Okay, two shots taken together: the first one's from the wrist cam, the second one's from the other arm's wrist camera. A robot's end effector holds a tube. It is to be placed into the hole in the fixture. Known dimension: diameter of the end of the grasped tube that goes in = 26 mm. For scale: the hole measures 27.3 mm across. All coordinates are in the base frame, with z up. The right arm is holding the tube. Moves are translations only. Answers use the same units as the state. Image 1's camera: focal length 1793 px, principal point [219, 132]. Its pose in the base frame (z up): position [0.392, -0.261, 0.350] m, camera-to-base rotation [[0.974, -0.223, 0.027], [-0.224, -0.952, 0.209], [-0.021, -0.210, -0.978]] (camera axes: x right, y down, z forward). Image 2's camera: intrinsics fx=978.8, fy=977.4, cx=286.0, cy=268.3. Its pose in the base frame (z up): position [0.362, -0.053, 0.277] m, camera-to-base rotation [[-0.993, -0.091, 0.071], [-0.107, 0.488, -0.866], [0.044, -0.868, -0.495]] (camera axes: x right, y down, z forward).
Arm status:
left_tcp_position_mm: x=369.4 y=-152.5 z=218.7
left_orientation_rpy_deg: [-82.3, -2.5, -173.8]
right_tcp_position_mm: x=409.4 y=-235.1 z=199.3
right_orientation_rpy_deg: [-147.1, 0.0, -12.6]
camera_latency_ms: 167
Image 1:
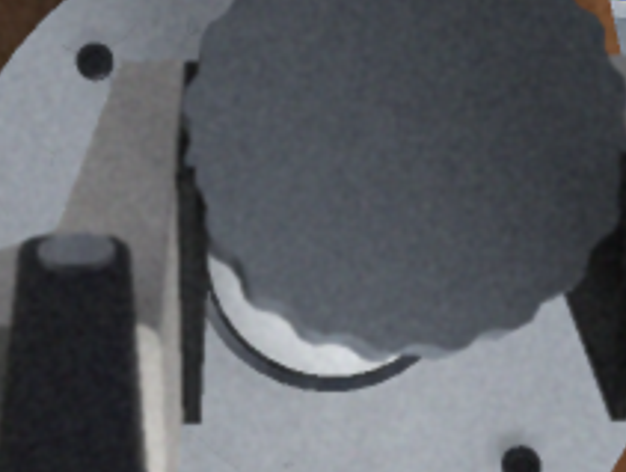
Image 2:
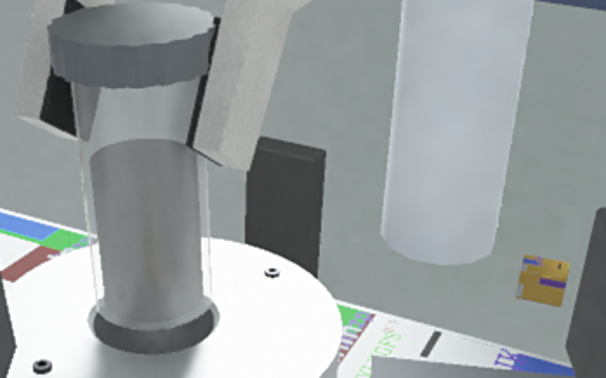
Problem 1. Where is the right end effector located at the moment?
x=409.4 y=-235.1 z=199.3

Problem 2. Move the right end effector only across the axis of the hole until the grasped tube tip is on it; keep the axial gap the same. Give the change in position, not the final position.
x=0.1 y=0.6 z=0.0

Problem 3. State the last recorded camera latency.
167 ms
